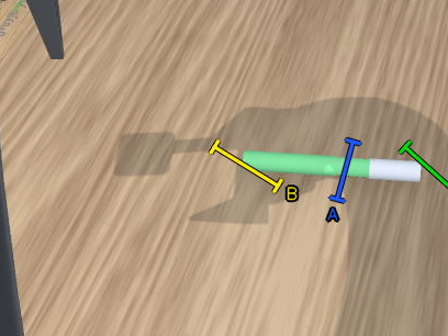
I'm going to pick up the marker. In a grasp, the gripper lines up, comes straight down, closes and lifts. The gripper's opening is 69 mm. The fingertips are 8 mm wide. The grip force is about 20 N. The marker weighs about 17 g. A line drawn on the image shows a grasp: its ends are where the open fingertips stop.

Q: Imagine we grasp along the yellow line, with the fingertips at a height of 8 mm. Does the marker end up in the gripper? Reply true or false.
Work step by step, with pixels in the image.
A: Open fingertips: (214, 146) and (277, 185)
Way in: clear.
The fingers overlap it by 8 mm from their tips.
They meet a corner or a slope.
That's too steep for friction to hold.
Answer: false
